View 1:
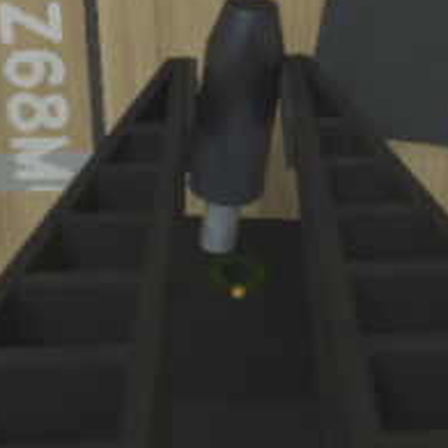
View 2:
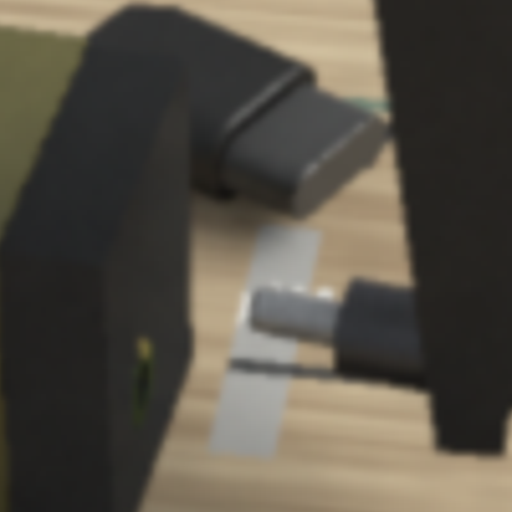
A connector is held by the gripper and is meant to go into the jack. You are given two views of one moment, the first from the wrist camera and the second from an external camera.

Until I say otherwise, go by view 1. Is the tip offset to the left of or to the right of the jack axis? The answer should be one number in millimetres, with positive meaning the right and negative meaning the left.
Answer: -3.7
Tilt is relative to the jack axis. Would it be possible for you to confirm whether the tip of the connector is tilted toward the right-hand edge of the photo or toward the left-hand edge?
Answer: It is tilted toward the left-hand edge.
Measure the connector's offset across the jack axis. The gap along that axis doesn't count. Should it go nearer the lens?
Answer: No
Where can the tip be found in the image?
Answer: (216, 246)
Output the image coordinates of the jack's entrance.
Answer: (237, 272)
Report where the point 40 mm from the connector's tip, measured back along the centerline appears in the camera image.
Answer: (251, 9)
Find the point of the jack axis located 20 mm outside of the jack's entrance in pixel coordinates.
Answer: (245, 169)
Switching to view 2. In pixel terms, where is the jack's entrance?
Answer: (142, 385)
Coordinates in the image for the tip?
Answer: (252, 308)
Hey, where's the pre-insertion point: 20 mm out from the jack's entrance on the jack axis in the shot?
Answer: (312, 411)
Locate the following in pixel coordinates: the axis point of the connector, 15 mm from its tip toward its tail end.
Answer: (380, 333)
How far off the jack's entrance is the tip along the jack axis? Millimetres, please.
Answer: 12.1 mm
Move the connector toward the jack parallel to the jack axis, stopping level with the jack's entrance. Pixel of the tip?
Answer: (149, 292)
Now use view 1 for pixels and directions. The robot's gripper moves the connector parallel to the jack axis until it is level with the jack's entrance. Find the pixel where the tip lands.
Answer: (212, 311)
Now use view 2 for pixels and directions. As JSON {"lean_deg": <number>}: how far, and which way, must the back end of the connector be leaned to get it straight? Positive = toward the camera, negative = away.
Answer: {"lean_deg": -3}
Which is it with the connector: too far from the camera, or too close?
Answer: Too close to the camera, 3.8 mm.
